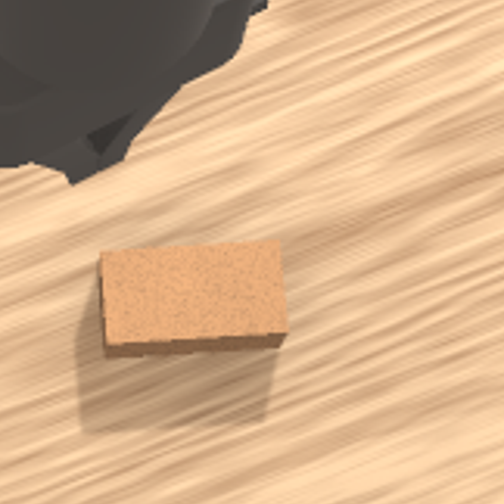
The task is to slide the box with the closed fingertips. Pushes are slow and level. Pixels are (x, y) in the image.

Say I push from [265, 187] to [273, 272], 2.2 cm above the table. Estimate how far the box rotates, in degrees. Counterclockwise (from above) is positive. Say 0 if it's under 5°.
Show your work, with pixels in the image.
In the image, it goes mostly down.
The center of mass is at [190, 300]. Projected to the push's height, it's at [192, 294].
The push's line passes right of the center of mass.
Pushing down, right of the center of mass, turns it clockwise.
Answer: -32
